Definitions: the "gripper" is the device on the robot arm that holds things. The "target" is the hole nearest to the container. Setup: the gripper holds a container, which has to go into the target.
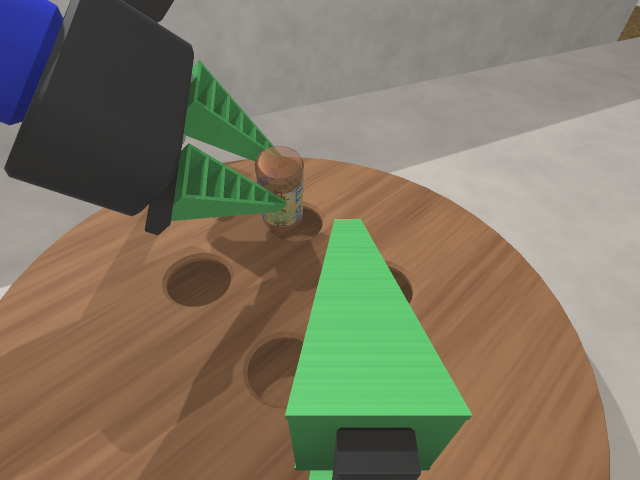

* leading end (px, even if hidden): (282, 215)
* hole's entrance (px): (295, 220)
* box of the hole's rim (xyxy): [268, 202, 322, 239]
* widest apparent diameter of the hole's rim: 54 px
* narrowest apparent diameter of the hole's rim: 36 px
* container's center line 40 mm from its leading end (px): (279, 173)
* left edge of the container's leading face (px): (265, 215)
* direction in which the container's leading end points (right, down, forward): [-0.05, 0.48, 0.88]
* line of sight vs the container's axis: 32.1 deg
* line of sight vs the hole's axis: 47.6 deg
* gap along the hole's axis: 11.0 mm
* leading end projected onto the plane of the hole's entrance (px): (282, 228)
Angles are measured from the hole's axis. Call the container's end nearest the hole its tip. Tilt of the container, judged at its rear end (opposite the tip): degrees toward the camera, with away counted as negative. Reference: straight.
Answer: 16.2°
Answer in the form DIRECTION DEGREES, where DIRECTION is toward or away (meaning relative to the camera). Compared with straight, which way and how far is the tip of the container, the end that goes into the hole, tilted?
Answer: away 16.2
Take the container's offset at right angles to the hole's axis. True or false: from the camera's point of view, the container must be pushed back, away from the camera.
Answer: True
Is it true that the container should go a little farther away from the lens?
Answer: Yes
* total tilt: 16.2 deg
